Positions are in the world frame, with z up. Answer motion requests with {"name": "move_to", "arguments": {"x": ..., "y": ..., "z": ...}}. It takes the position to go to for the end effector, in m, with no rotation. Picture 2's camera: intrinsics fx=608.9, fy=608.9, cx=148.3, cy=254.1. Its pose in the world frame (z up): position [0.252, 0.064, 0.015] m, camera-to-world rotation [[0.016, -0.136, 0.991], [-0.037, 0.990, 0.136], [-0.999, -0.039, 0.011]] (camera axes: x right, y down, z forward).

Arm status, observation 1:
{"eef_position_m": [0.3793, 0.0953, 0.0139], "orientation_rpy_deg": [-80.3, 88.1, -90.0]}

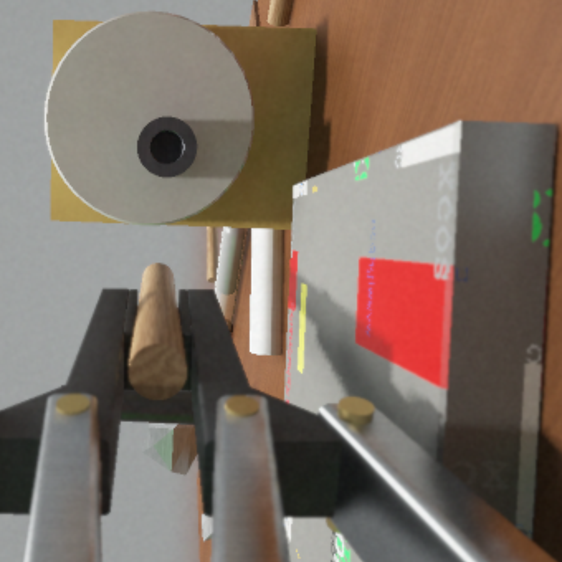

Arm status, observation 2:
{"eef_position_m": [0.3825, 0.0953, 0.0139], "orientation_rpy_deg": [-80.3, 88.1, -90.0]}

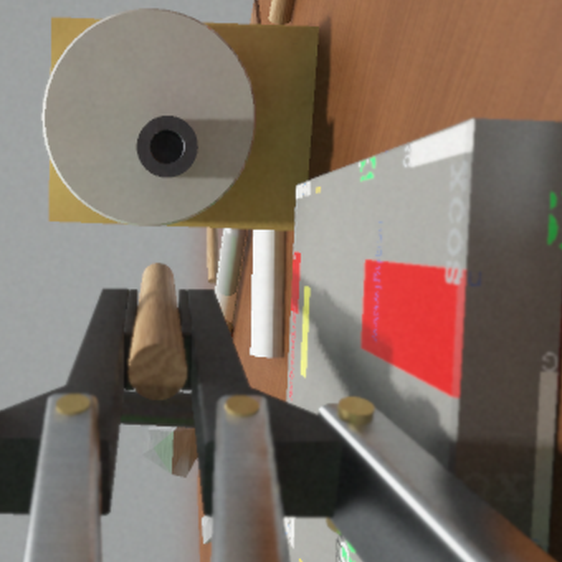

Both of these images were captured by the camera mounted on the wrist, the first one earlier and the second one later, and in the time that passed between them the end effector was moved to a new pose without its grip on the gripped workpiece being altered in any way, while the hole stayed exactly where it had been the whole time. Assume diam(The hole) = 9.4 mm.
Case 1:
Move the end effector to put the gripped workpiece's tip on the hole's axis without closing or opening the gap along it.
{"name": "move_to", "arguments": {"x": 0.3825, "y": 0.0581, "z": 0.0128}}
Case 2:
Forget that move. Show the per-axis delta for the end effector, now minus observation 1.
[0.0032, 0.0000, 0.0000]
